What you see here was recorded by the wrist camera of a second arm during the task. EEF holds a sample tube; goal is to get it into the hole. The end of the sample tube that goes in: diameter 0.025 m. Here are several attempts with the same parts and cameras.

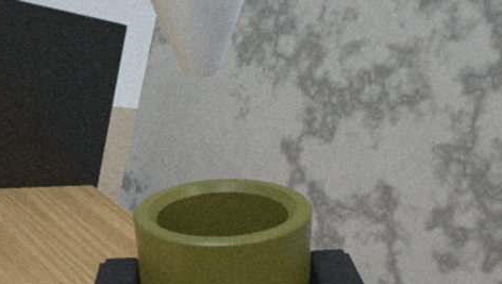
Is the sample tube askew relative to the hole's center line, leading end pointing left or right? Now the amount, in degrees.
0°
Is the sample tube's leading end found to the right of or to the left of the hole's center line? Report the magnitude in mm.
Left, 3.0 mm
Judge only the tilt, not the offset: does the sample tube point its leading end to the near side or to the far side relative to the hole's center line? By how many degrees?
0°
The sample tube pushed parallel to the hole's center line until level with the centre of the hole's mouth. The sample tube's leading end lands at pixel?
(207, 204)

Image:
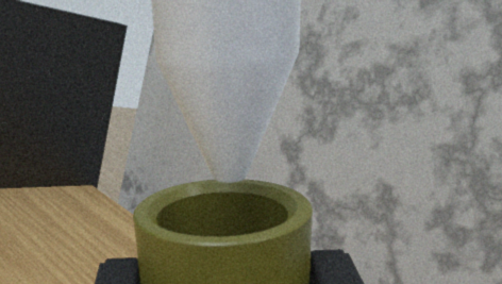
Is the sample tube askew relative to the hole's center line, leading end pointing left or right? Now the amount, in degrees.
0°
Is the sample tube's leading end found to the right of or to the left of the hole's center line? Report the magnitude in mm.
Right, 1.9 mm
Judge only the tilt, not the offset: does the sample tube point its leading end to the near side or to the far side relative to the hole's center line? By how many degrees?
0°
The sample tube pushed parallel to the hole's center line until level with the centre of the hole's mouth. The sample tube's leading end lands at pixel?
(231, 217)

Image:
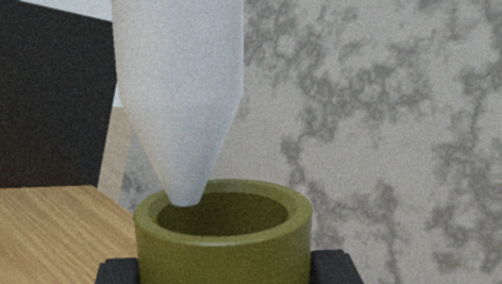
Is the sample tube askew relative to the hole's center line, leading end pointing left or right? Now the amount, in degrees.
Left, 1°
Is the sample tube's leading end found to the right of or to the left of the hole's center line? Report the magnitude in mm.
Left, 7.8 mm
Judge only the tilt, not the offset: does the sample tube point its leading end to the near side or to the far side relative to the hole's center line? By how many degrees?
Near side, 2°
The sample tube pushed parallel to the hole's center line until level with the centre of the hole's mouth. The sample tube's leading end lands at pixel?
(185, 203)

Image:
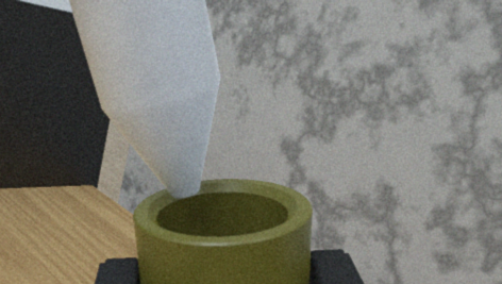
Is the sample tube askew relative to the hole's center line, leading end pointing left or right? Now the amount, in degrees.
Right, 10°
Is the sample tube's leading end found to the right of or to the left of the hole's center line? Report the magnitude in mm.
Left, 7.7 mm
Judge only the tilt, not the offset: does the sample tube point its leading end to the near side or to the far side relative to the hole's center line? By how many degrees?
Far side, 2°
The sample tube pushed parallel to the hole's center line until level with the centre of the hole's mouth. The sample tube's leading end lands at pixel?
(186, 198)

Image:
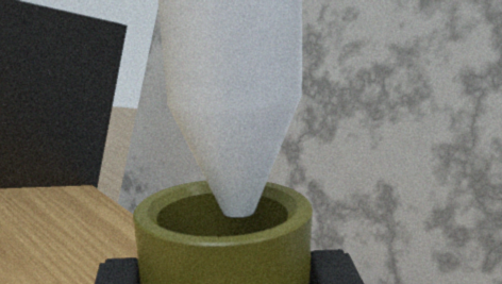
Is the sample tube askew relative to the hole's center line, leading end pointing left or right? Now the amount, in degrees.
Right, 1°
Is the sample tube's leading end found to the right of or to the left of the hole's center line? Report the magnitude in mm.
Right, 3.6 mm
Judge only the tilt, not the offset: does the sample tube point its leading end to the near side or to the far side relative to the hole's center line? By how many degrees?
Near side, 2°
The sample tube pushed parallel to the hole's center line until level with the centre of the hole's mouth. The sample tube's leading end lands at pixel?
(238, 213)

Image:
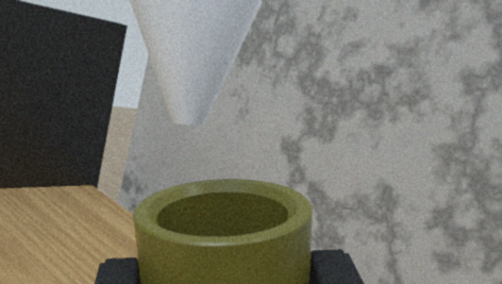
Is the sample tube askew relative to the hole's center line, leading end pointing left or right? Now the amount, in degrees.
Left, 6°
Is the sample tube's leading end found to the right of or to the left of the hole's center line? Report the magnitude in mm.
Left, 6.1 mm
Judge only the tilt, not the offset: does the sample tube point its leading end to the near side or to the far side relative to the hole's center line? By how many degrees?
Near side, 8°
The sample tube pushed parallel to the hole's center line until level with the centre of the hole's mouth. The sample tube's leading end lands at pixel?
(193, 206)

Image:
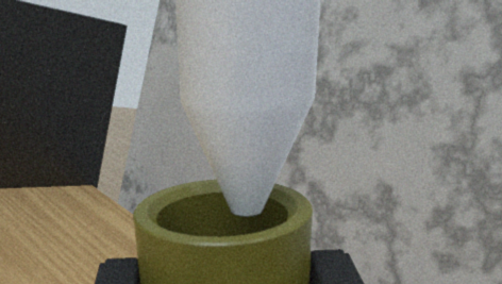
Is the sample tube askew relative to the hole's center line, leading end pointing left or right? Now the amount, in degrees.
Left, 1°
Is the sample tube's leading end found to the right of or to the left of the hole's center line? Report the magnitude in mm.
Right, 5.2 mm
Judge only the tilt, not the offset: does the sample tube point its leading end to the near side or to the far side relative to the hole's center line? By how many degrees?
Near side, 1°
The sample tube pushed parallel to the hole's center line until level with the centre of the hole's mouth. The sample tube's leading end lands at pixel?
(246, 211)

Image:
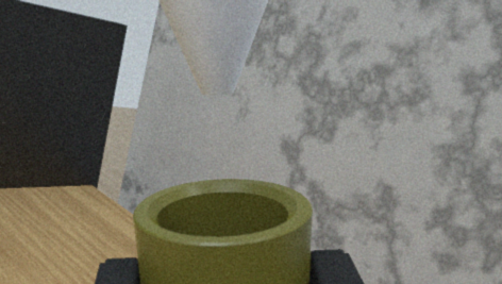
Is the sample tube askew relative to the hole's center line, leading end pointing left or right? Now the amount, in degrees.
0°
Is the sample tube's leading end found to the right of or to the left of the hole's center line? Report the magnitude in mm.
0.0 mm
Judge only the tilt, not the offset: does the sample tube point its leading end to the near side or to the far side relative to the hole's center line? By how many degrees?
0°
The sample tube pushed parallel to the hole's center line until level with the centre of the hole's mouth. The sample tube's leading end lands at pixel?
(221, 206)
